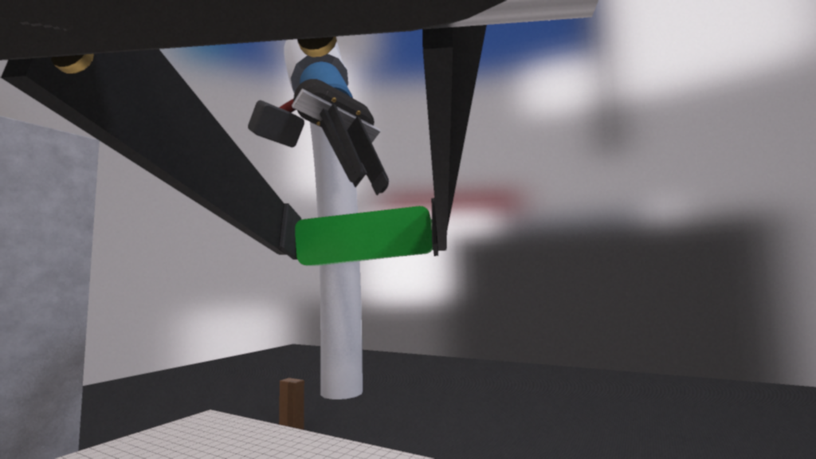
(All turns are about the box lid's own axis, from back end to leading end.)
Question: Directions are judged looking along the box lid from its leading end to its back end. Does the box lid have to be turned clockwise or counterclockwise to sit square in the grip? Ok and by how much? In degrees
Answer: 4.5° counterclockwise
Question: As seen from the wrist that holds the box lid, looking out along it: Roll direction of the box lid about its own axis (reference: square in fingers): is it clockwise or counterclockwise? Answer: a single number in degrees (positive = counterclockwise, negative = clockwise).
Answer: 4.5
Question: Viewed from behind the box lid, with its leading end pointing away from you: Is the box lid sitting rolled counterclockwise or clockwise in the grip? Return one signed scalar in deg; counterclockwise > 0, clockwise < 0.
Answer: 4.5
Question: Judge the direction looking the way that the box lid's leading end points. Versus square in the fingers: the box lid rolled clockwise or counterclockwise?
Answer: Counterclockwise
